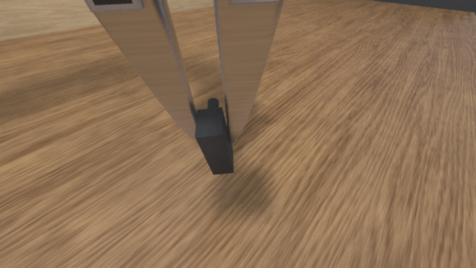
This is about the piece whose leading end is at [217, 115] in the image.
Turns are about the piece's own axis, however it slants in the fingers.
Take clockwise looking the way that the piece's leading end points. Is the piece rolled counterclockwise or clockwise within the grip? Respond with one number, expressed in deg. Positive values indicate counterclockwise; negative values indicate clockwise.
5
